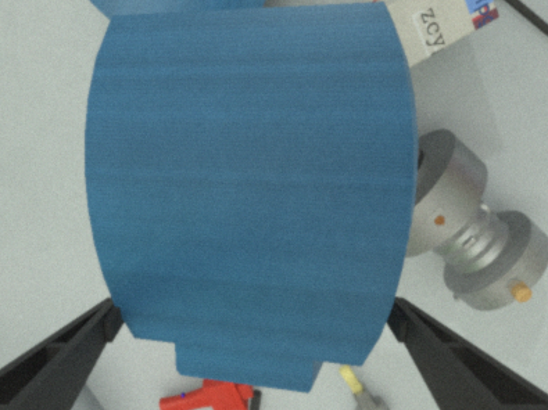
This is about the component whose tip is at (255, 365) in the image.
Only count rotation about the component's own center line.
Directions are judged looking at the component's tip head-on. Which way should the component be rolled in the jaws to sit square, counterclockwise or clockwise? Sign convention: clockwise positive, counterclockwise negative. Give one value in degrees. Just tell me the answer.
17
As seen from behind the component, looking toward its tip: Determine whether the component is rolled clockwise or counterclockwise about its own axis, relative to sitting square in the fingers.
Clockwise
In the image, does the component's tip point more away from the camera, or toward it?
Away
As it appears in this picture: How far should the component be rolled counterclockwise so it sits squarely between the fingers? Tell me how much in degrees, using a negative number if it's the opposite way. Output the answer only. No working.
17
